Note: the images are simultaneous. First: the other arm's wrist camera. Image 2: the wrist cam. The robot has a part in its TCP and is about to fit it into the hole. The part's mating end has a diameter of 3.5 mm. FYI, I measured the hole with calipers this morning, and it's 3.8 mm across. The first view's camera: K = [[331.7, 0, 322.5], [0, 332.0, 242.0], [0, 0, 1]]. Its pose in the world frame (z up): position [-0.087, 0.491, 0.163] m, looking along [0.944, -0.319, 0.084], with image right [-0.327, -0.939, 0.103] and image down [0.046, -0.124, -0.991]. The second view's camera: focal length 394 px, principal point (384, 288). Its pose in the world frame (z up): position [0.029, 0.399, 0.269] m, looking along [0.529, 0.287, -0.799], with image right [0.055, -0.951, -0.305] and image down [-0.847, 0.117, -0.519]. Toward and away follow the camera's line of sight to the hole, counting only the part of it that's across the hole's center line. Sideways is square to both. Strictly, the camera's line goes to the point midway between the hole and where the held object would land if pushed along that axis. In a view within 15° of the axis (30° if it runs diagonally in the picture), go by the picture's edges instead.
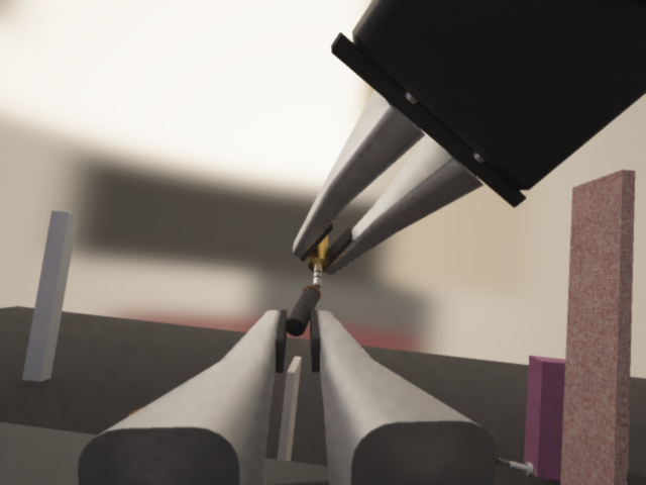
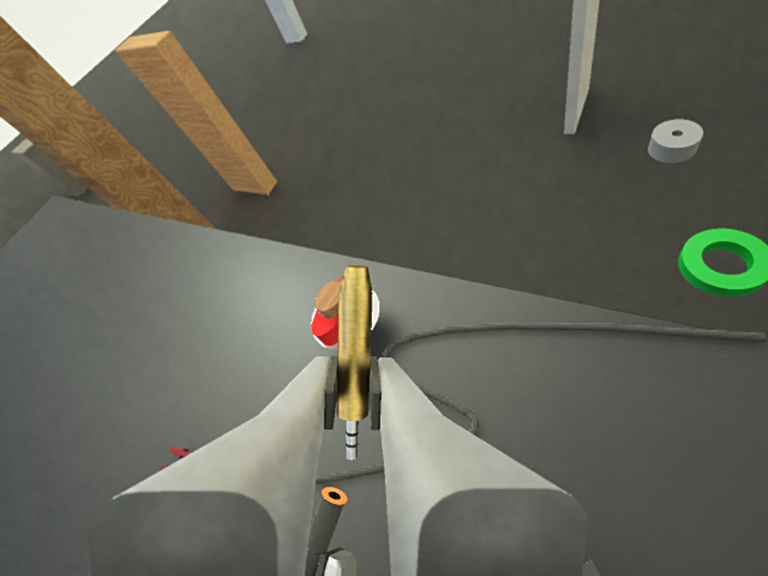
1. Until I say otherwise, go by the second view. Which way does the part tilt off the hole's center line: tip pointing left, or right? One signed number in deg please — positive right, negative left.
17
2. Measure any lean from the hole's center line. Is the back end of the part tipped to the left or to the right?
left
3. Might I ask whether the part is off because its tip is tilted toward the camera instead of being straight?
No
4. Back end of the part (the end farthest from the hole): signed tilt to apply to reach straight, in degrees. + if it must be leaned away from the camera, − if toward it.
11°
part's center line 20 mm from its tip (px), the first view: (318, 257)
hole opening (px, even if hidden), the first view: (311, 294)
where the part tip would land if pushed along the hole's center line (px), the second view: (338, 493)
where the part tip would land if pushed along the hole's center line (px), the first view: (311, 298)
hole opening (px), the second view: (334, 495)
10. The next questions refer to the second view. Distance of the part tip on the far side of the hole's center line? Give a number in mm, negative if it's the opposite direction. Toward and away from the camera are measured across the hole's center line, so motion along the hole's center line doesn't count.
2
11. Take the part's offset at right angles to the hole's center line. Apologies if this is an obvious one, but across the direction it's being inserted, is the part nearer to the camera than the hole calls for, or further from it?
further
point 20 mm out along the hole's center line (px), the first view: (321, 274)
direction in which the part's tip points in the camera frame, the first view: [-0.01, 0.57, -0.82]
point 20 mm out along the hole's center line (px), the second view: (358, 430)
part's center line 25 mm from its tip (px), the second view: (353, 375)
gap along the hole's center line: 11 mm
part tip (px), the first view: (317, 286)
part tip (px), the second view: (351, 458)
